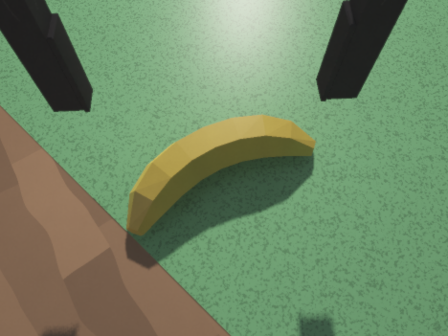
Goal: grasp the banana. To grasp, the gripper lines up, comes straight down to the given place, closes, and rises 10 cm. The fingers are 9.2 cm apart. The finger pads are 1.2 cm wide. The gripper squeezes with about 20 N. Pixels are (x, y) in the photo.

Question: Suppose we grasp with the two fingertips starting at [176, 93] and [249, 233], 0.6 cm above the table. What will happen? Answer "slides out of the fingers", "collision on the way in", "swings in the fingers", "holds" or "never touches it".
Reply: holds
